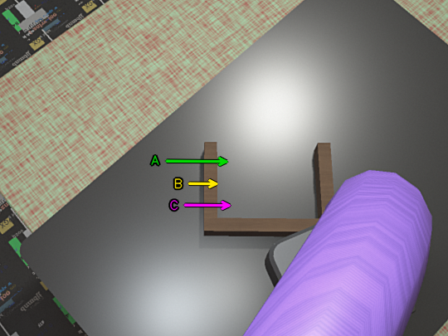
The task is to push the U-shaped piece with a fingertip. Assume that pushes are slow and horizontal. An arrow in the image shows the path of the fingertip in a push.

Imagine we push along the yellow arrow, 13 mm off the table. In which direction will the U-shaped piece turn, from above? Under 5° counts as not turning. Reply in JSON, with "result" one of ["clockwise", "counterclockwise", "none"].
{"result": "none"}
